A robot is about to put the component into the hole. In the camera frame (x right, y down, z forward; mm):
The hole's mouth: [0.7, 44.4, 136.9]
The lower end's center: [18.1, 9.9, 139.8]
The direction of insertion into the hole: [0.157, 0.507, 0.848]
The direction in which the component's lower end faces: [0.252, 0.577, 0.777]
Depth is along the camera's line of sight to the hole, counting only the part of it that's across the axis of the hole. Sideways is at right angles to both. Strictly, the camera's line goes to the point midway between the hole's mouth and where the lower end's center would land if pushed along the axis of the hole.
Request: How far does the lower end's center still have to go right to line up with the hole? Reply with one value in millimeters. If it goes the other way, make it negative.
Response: -26
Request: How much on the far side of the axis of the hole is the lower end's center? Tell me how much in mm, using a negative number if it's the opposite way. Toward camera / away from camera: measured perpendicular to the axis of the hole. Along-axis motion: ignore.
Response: 26
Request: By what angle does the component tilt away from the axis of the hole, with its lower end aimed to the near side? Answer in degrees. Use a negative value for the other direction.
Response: 6.7
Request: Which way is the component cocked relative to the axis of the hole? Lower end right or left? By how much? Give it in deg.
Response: right, 4.1°
